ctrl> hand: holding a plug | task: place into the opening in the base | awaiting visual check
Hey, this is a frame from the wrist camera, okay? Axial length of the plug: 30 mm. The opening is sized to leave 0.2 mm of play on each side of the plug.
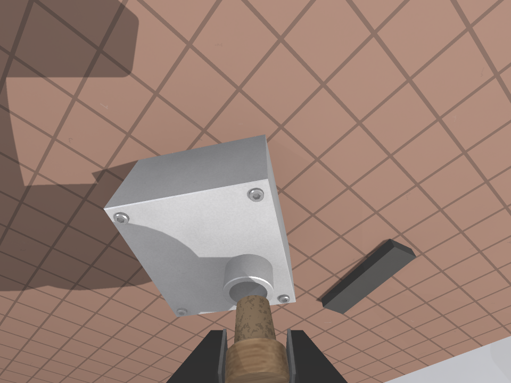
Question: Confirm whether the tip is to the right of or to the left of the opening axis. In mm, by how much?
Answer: 2.2 mm right
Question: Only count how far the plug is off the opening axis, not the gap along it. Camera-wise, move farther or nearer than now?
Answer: Nearer
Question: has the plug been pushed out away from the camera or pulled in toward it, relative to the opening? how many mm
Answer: pushed out away from the camera, 2.7 mm
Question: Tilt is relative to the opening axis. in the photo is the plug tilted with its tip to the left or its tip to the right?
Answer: left
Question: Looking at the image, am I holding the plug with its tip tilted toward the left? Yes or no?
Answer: Yes
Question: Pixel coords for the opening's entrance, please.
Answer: x=248, y=293
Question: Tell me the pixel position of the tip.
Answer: x=253, y=305
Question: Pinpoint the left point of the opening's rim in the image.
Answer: x=229, y=293
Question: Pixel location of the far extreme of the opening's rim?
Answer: x=248, y=304
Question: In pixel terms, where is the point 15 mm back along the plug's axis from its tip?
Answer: x=255, y=340
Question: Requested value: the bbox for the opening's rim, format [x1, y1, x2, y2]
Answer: [229, 281, 267, 304]
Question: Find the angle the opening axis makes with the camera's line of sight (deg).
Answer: 55
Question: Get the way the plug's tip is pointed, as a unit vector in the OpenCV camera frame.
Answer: [-0.07, -0.58, 0.81]
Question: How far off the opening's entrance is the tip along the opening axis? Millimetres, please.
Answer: 3.7 mm
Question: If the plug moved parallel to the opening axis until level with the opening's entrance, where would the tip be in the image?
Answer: x=253, y=297
